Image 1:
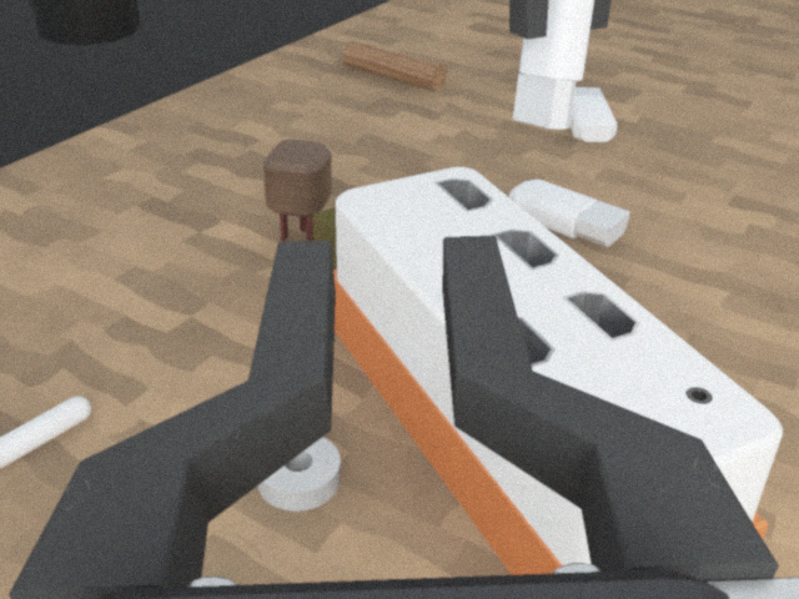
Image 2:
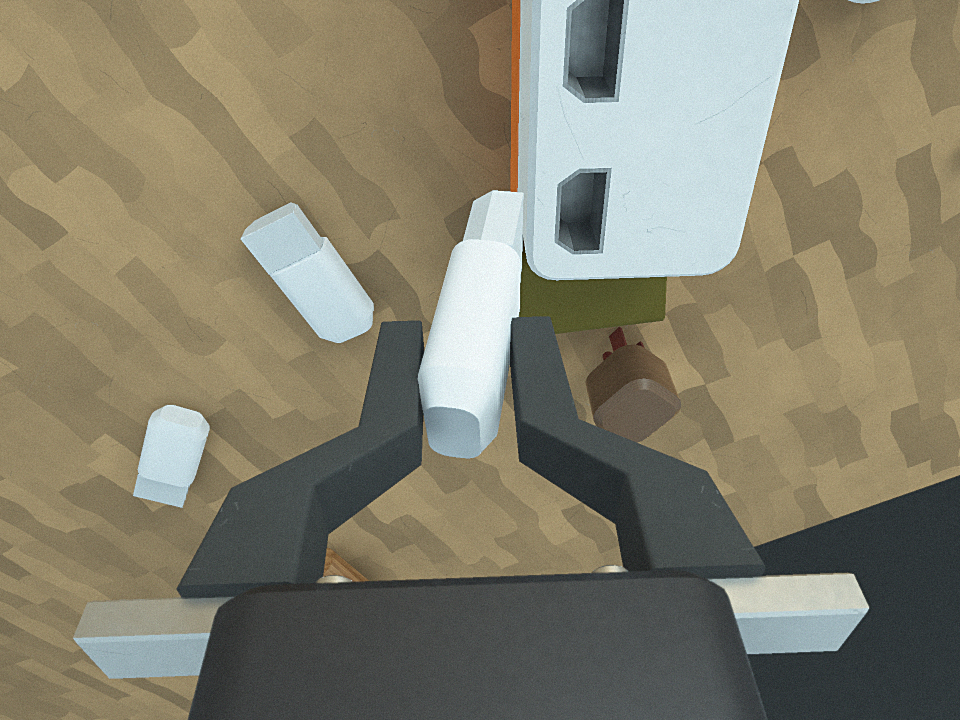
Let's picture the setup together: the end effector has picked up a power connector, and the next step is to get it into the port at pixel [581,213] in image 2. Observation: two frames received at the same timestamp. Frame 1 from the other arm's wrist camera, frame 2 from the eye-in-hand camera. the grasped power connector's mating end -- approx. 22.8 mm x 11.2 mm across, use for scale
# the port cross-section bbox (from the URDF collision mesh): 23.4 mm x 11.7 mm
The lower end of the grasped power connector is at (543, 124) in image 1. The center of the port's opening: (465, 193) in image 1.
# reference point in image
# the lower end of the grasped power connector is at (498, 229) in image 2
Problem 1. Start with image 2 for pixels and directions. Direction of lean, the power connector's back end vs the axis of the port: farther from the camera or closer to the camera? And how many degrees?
farther, 11 deg

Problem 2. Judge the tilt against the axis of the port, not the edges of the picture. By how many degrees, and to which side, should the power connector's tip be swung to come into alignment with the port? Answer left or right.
14 degrees, left

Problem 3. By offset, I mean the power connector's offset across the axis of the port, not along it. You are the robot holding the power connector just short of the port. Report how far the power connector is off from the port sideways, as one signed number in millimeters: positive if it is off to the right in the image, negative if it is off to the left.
-21.0 mm

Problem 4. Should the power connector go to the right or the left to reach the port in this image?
The right

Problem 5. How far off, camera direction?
16.0 mm too close to the camera.
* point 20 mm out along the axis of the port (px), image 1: (469, 144)
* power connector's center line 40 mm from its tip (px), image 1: (559, 9)
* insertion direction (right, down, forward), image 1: [-0.02, 0.83, 0.56]
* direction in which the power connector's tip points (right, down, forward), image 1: [-0.10, 0.95, 0.29]
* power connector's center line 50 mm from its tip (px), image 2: (459, 406)
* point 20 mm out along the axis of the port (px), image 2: (592, 249)
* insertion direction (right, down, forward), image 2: [-0.03, -0.62, 0.78]
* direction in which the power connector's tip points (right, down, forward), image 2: [0.17, -0.78, 0.60]
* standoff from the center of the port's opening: 28.0 mm
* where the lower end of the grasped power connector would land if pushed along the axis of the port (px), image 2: (493, 178)
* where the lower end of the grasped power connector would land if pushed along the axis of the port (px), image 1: (535, 193)

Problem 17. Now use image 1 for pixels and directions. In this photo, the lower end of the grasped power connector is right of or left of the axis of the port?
right

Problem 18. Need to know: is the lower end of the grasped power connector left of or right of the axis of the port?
right
